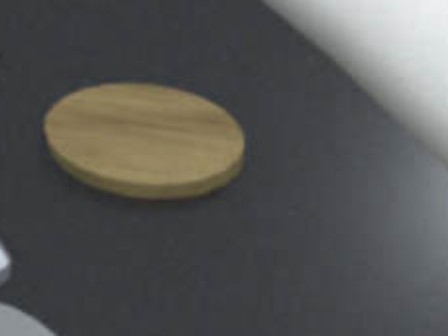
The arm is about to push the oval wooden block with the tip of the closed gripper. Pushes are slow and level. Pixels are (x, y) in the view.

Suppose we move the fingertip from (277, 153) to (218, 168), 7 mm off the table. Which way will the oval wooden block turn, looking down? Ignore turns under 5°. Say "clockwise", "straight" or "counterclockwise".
clockwise
